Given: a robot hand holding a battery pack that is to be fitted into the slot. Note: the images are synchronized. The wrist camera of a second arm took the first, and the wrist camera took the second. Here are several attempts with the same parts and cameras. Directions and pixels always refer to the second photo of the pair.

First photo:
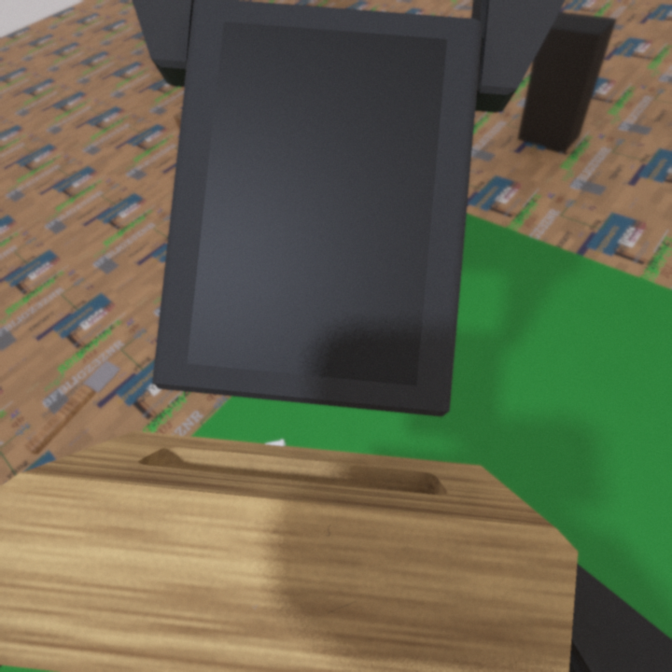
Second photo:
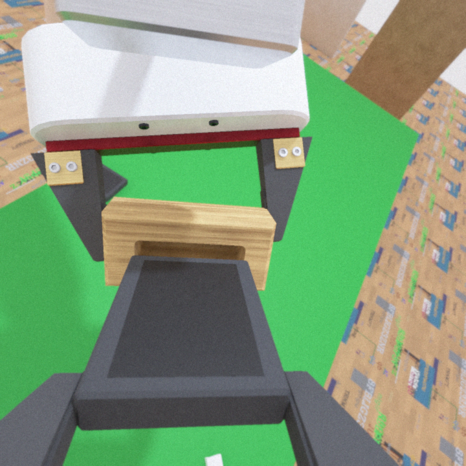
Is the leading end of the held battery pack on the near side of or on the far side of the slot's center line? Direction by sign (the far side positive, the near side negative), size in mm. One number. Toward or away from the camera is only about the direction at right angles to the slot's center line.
0
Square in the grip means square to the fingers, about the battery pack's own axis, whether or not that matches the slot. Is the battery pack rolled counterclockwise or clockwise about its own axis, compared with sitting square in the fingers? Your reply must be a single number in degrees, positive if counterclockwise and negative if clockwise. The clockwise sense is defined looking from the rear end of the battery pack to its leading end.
0
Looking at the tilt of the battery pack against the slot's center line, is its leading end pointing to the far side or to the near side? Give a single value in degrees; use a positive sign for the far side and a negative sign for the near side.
0
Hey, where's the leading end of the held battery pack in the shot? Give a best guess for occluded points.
x=190, y=269
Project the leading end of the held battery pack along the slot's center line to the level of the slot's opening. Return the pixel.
x=190, y=256
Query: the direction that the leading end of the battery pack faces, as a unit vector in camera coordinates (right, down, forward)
[-0.11, -0.39, 0.91]

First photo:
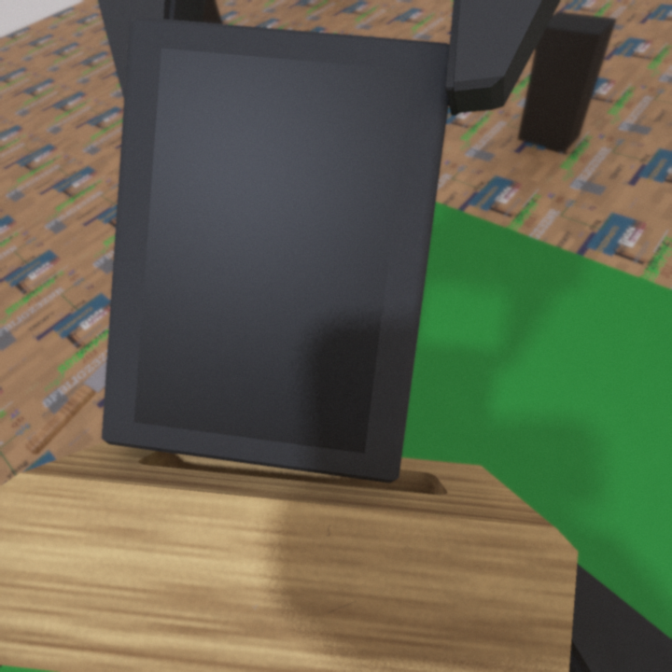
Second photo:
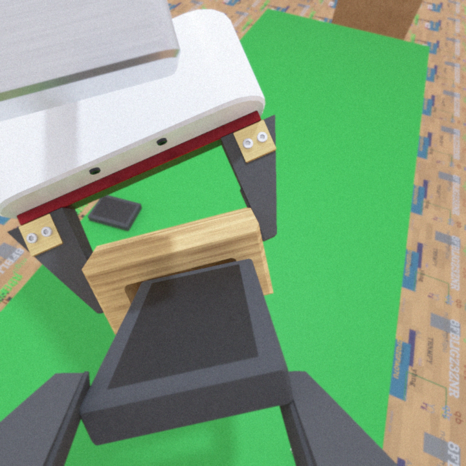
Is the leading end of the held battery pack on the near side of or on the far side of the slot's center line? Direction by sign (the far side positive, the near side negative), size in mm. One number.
-3
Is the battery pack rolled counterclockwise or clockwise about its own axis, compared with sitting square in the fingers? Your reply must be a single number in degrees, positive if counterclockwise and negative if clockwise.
18
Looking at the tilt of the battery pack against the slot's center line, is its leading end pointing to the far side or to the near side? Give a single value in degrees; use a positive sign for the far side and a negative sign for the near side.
7
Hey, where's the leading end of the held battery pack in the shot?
x=199, y=281
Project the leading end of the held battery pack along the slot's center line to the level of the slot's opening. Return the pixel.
x=199, y=278
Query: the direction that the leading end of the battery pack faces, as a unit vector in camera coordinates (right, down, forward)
[-0.06, -0.29, 0.95]

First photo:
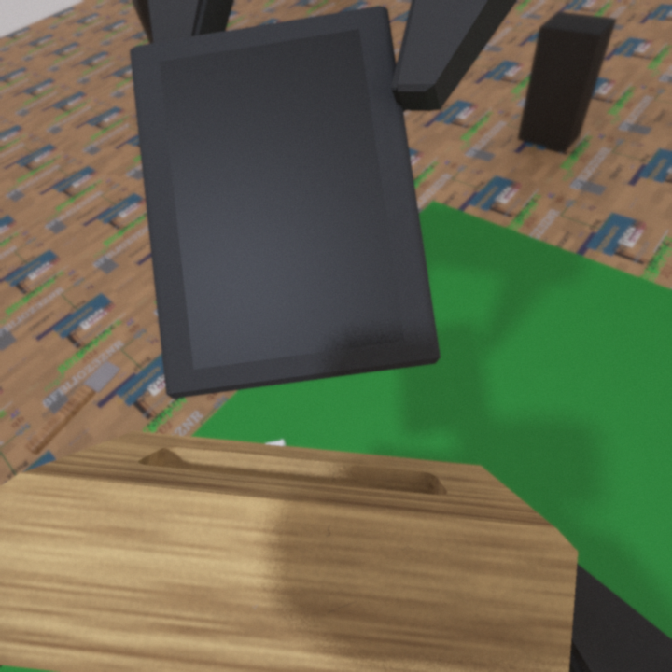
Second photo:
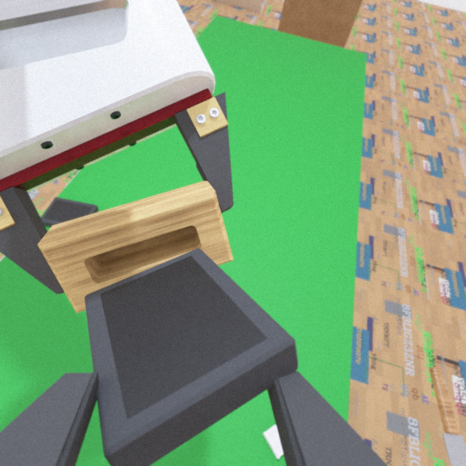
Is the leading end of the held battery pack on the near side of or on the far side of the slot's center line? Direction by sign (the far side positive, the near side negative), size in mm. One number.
5
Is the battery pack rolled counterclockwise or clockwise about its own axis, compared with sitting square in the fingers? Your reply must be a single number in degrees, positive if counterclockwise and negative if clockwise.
19
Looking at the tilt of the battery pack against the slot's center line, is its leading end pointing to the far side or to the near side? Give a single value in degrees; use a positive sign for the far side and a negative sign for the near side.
3
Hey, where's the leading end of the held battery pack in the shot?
x=149, y=280
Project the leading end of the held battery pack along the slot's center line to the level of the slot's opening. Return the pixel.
x=149, y=264
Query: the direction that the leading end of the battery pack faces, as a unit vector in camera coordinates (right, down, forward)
[-0.46, -0.32, 0.83]

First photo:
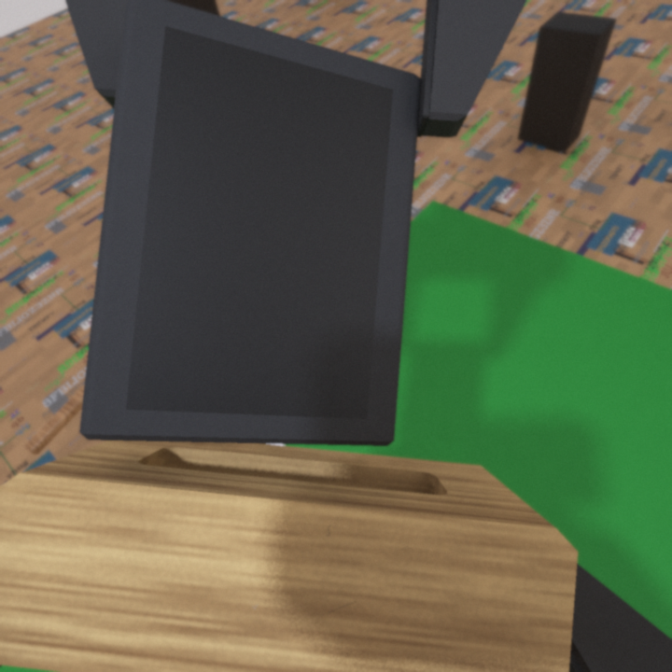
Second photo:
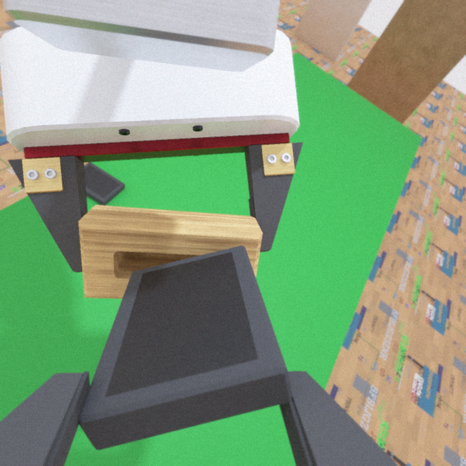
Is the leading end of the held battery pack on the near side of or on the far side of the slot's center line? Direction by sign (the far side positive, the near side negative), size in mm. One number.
-3
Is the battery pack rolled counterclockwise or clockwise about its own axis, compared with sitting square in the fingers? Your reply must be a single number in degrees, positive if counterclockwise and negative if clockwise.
18
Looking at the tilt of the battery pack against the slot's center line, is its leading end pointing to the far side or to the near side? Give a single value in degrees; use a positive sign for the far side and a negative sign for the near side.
0
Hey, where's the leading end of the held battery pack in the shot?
x=191, y=269
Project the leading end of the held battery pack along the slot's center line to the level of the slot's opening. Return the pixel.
x=191, y=263
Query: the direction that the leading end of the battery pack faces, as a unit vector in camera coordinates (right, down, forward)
[-0.11, -0.39, 0.91]
